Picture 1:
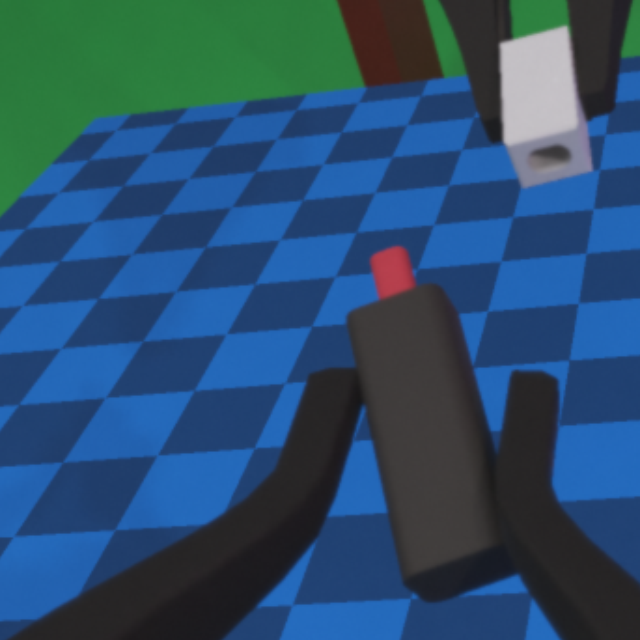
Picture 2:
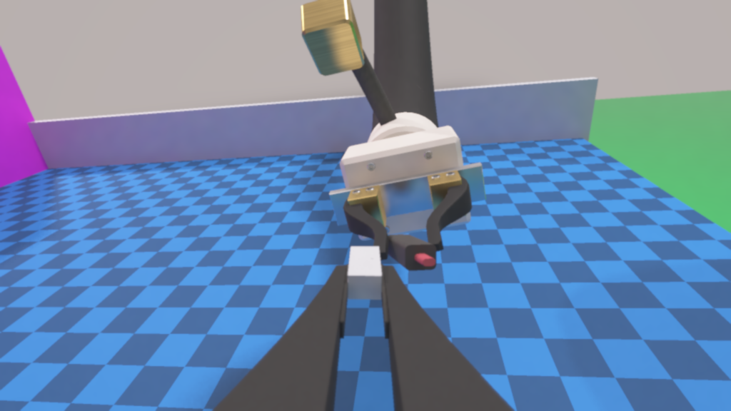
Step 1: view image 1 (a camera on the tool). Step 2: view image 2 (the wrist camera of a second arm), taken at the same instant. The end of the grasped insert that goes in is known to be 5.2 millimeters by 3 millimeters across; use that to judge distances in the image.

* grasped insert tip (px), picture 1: [388, 256]
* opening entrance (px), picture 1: [549, 158]
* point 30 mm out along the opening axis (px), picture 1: [562, 318]
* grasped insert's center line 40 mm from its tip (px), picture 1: [452, 517]
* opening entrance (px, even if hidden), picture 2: [364, 256]
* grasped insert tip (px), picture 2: [429, 262]
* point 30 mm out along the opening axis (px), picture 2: [364, 229]
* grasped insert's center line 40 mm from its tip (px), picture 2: [402, 246]
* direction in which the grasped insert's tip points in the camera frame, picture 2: [0.15, 0.03, -0.99]
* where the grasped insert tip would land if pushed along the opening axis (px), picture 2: [431, 268]
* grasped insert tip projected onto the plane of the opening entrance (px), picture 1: [390, 228]

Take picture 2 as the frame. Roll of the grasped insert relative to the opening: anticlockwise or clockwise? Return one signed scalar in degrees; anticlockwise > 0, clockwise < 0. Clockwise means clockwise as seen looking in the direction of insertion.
0

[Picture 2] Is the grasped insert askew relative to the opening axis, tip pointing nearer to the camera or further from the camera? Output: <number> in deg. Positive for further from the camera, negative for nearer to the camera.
-11

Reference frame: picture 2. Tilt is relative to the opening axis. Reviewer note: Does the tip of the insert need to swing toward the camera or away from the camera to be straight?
The tip needs to swing 11° away from the camera.

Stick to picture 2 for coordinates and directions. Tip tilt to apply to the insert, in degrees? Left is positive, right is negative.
+11°

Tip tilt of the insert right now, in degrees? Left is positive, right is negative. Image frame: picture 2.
-11°

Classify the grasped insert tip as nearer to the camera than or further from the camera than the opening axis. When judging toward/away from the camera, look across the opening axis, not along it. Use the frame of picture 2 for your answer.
further

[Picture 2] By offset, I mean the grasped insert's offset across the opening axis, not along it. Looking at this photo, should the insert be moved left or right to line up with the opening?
It should be moved left.

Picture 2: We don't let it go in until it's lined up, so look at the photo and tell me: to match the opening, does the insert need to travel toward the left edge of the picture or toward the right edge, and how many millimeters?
Toward the left edge, 22 mm
